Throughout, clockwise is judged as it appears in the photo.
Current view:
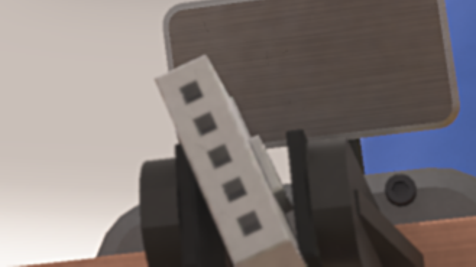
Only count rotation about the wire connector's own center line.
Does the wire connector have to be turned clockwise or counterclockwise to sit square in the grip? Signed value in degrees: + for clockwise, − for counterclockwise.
18.8
